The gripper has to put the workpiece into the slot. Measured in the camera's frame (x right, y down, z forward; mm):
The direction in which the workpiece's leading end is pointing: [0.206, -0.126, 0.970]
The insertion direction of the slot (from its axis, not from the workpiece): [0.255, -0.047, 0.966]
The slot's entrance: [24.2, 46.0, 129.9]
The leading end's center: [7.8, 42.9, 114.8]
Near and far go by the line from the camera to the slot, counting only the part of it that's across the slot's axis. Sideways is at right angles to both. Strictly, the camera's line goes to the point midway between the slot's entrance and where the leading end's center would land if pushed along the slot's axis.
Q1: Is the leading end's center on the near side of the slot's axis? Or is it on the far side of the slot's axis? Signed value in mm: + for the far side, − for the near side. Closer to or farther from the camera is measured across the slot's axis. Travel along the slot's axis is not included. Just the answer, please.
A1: -0.1
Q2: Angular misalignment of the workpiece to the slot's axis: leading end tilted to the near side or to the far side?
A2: near side
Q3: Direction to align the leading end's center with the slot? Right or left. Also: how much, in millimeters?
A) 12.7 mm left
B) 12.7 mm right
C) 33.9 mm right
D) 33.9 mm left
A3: B
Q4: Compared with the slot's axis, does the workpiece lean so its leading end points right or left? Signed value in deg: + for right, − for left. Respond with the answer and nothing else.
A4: -4
